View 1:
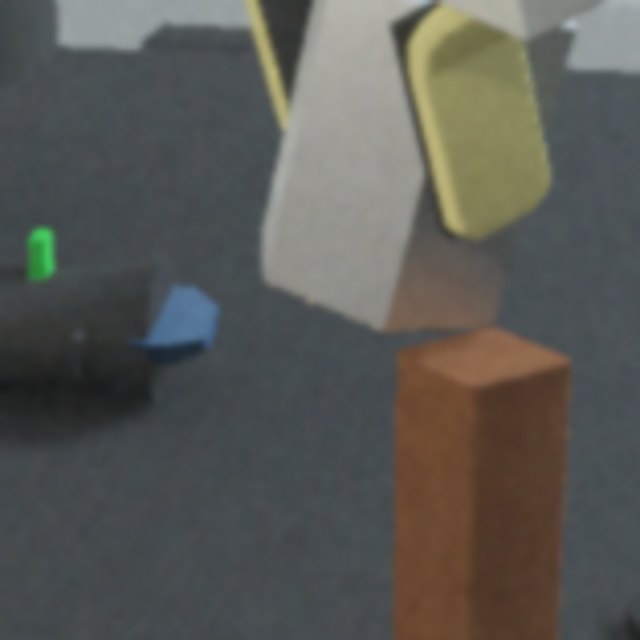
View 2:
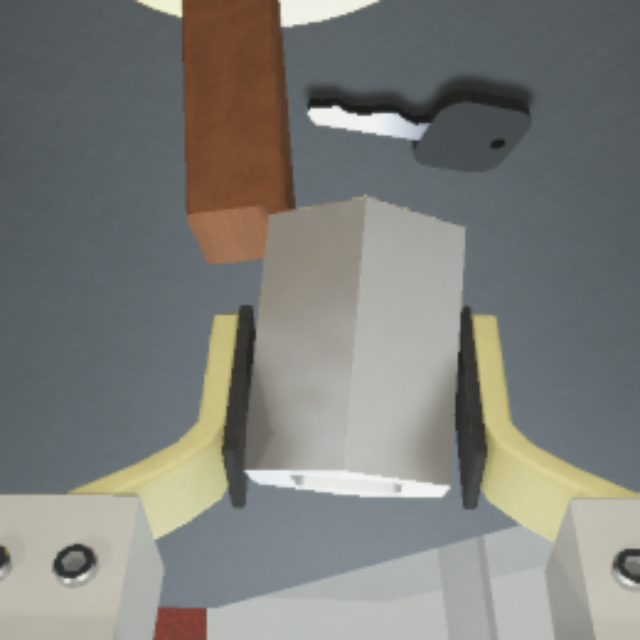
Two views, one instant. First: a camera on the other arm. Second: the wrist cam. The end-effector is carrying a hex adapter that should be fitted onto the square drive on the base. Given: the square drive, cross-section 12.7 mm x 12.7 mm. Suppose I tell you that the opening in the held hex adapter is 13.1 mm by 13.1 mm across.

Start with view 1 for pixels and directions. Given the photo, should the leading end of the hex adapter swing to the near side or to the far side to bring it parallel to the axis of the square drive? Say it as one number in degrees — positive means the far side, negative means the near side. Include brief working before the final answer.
If it were straight, the hex adapter would be seen about 72° from end-on
It's seen about 70° from end-on
Its rear end leans 72 - 70 = 2° to the near side, so its leading end points to the far side
Final answer: -2

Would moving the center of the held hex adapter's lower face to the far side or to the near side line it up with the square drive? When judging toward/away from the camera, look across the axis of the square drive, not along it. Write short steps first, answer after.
View 1: leading end at [375, 280], square drive at [483, 356]
View 2: leading end at [367, 240], square drive at [245, 235]
Let g be the gap along the axis, d the offset away from view 1's camera, and s the offset to the right in view 1
s ≈ -11.0 mm
In view 1 it looks 7.3 mm out along the axis: 0.94 g + 0.33 d + 0.01 s = 7.3
In view 2 it looks 15.3 mm across the axis (right is positive): 0.87 d - 0.49 s = 15.3
Solving: g = 3.9 mm, d = 11.4 mm
Final answer: Near side

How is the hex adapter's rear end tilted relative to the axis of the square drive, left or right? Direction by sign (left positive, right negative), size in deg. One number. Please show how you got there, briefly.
Leading end at [375, 280]
10 mm back along its center line: [398, 189]
If it were straight, that would be at [375, 184]
The difference has a component of 22.5 px right
At about 9.97 px/mm, that's 22.5 / 9.97 = 2.3 mm
Its rear end leans asin(2.3 / 10) = 13° that way, so its leading end points left
Final answer: -13

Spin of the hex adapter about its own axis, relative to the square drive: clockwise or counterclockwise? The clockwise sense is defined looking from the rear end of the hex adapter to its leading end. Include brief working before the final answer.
Across its leading end, its midline runs from [270, 282] to [472, 279]
Matched to the square drive, that would run from [274, 285] to [468, 276]
So it's rolled about 3° clockwise
Final answer: Clockwise
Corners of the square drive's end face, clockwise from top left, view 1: [393, 351], [492, 326], [575, 361], [475, 388]
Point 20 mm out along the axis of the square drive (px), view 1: [490, 154]
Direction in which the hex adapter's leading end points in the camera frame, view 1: [-0.24, 0.87, 0.44]
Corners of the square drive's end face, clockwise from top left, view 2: [184, 214], [286, 202], [299, 253], [208, 264]
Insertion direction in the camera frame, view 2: [-0.08, -0.93, 0.35]
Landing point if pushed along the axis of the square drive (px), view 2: [364, 214]
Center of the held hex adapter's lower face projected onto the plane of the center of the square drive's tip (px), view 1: [374, 316]
